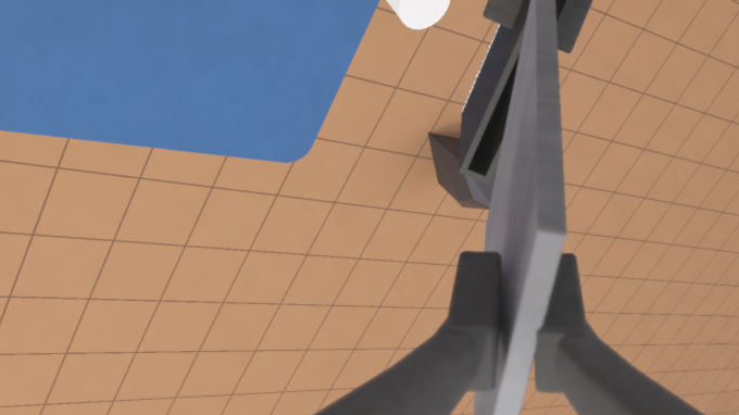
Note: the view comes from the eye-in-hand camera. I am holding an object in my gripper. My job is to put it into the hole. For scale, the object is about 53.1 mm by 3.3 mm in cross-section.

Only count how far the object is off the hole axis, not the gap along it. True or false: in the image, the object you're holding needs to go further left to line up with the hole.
False

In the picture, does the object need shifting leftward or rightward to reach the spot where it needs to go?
It needs shifting rightward.

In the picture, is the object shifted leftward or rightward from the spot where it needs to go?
It's shifted leftward.

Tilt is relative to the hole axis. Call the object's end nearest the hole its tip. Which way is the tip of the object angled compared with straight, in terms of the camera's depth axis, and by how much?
Toward the camera, 6°

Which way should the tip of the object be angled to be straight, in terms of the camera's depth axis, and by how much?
Away from the camera, 6°

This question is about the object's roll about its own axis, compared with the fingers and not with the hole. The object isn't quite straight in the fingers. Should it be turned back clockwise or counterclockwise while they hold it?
It should be turned back counterclockwise, 10 degrees.

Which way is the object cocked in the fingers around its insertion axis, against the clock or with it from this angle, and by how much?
With the clock, 10°

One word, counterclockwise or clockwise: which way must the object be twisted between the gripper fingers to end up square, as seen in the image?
counterclockwise

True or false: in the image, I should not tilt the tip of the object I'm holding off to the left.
False

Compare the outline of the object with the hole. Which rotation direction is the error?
Counterclockwise

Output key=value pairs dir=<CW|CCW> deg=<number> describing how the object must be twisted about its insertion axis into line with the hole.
dir=CW deg=13

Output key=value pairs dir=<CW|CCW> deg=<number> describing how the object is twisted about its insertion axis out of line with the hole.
dir=CCW deg=13

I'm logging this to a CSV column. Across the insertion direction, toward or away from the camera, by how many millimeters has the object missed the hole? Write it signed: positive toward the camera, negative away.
-6.0

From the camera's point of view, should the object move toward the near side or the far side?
Toward the near side.

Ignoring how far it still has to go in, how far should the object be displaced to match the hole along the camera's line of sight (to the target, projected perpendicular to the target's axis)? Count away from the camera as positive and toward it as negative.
-6.0 mm
